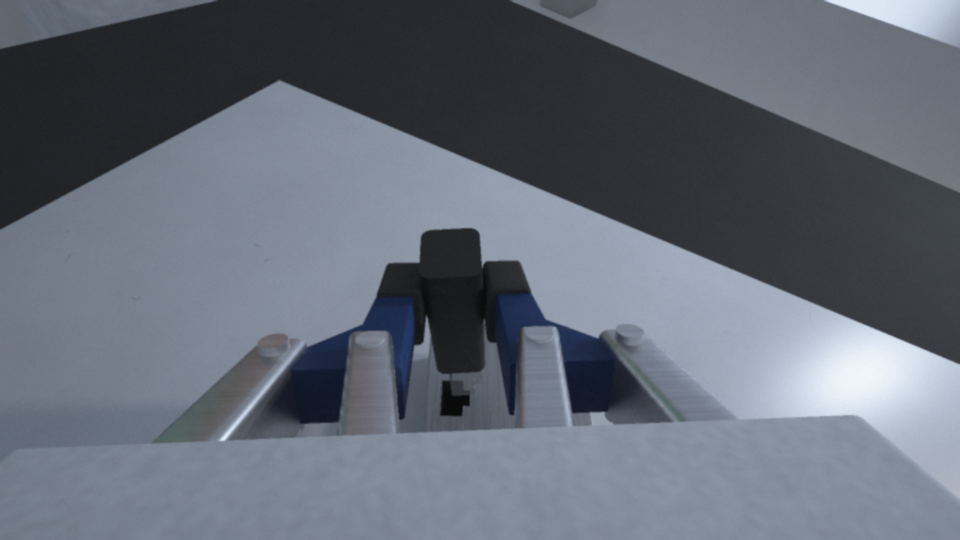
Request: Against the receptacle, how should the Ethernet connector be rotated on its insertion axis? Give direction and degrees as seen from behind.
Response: Clockwise 3°
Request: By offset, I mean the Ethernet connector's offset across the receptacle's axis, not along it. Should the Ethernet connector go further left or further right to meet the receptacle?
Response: left
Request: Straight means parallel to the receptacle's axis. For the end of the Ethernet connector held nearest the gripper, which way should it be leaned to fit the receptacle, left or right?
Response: right
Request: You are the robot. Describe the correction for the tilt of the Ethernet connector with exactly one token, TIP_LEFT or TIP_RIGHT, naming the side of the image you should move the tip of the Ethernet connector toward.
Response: TIP_LEFT
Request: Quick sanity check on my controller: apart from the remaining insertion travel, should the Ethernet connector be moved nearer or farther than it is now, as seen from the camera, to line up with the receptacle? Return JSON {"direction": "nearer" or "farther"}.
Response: {"direction": "nearer"}
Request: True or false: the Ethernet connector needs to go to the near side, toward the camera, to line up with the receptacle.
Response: True
